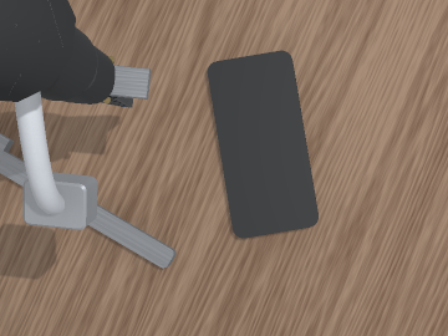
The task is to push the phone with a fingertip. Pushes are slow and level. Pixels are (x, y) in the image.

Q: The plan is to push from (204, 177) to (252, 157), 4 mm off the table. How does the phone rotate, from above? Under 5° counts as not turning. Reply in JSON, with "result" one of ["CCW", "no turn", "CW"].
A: {"result": "CCW"}
